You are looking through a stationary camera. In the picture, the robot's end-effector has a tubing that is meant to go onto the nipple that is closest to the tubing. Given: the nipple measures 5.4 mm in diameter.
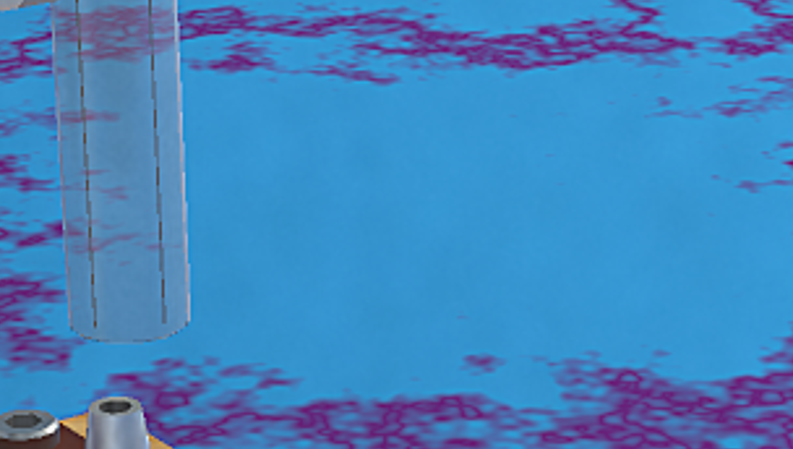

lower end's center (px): (129, 322)
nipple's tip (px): (115, 406)
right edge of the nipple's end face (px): (141, 405)
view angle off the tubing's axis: 69 deg
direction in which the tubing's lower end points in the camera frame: [0.03, 0.94, 0.35]
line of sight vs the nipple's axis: 67 deg
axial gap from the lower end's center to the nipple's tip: 5.9 mm
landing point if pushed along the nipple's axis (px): (133, 390)

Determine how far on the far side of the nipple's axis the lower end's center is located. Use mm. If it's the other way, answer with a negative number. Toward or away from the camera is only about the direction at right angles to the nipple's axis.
3.3

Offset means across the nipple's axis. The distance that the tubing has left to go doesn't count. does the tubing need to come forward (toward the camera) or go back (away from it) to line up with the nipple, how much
forward, 3.3 mm

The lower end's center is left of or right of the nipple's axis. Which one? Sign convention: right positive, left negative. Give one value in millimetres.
1.5

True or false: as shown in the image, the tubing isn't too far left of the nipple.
True
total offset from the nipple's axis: 3.6 mm
